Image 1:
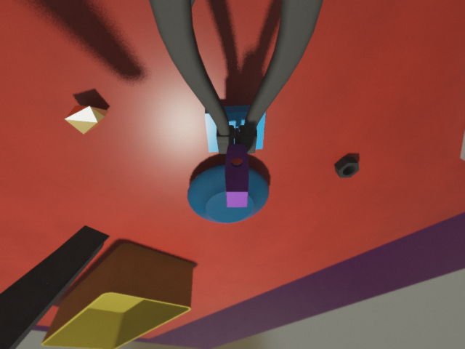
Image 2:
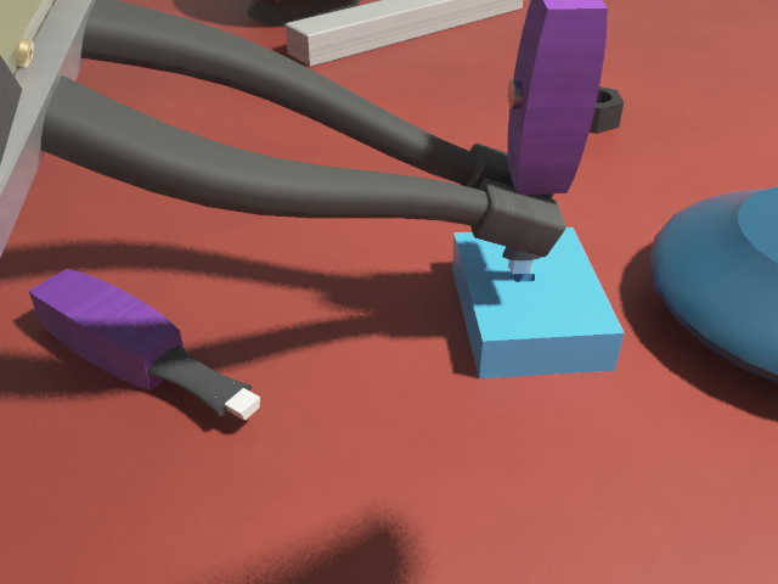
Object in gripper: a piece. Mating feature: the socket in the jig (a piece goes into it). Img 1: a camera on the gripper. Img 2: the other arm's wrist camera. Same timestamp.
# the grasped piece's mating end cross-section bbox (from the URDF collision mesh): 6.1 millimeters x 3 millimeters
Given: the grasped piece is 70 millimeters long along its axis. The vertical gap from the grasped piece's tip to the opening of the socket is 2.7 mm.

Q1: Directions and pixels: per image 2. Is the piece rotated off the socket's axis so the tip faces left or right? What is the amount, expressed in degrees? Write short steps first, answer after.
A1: Tip at [520, 269]
50 mm back along its center line: [553, 93]
If it were straight, that would be at [544, 82]
The difference has a component of 10.2 px right
At about 4.77 px/mm, that's 10.2 / 4.77 = 2.1 mm
Its rear end leans asin(2.1 / 50) = 2° that way, so its tip points left
=> 2 deg left
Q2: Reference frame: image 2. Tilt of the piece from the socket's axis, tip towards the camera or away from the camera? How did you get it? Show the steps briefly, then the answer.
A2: Tip at [520, 269]
50 mm back along its center line: [553, 93]
If it were straight, that would be at [544, 82]
The difference has a component of 8.7 px towards the camera
At about 1.9 px/mm, that's 8.7 / 1.9 = 4.6 mm
Its rear end leans asin(4.6 / 50) = 5° that way, so its tip points away from the camera
=> Away
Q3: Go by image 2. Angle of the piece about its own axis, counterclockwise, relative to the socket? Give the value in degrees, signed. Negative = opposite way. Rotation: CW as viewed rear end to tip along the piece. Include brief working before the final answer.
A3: Across its tip, its midline runs from [508, 270] to [532, 269]
Matched to the socket, that would run from [508, 270] to [532, 269]
So it's rolled about 0°
=> 0
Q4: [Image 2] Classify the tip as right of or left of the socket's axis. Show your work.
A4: Tip at [520, 269], socket at [523, 277]
Gap along the axis ≈ 2.7 mm
Pushed straight in, it lands at [519, 278]
Its miss has a component of 4.2 px left
Scale that way ≈ 3.94 px/mm
Offset = 4.2 / 3.94 = 1.1 mm
=> Left
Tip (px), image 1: [236, 130]
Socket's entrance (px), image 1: [236, 130]
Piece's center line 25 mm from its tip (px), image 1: [236, 149]
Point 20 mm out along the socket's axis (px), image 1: [239, 143]
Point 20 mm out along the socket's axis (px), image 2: [532, 211]
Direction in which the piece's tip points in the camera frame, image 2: [-0.02, 0.72, 0.69]
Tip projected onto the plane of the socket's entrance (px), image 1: [236, 129]
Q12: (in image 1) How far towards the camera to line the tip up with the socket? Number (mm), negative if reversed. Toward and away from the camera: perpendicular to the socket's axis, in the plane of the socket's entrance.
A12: -1.1
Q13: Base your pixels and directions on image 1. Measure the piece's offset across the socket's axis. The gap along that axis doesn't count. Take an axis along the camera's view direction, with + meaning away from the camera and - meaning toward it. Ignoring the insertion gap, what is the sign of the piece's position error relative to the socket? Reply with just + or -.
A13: -
